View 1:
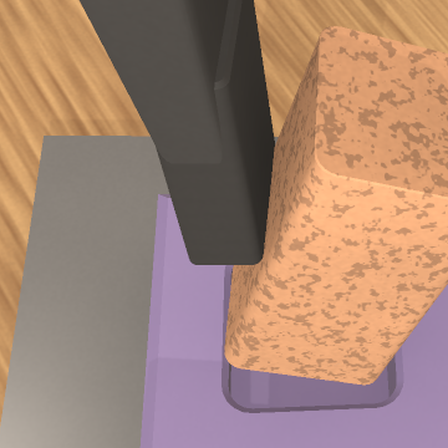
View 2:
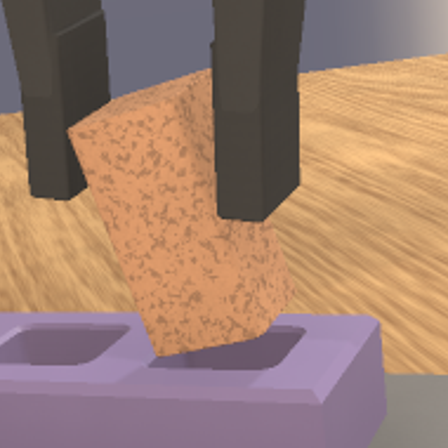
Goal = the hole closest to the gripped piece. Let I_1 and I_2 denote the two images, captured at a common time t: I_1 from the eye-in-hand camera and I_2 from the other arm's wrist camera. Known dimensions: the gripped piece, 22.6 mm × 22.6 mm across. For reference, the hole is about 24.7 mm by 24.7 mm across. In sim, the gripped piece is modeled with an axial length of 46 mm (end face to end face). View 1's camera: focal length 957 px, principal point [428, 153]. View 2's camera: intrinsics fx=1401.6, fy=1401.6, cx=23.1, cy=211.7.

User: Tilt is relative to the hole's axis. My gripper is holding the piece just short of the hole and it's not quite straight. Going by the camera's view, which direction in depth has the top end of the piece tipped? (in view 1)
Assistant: Away from the camera

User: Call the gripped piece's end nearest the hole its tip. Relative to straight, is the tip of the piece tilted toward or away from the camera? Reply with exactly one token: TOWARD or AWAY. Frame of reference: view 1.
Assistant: TOWARD

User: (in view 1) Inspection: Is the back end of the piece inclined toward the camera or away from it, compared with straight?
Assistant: The back end is inclined 7° away from the camera.

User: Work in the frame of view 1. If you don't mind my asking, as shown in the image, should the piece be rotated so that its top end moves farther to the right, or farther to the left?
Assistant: Its top end should move 13° farther to the left.

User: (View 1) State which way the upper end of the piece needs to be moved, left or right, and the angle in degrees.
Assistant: Left, 13 degrees

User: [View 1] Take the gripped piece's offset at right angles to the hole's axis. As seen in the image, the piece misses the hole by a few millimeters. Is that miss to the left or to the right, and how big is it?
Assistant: To the left, 1.3 mm

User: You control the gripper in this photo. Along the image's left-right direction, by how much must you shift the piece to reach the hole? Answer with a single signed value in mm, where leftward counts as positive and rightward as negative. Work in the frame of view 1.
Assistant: -1.3 mm

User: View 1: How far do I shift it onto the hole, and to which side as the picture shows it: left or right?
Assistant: 1.3 mm to the right

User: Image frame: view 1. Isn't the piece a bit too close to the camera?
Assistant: No

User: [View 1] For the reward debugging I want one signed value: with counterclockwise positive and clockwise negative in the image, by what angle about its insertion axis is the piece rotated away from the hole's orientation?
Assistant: -5°
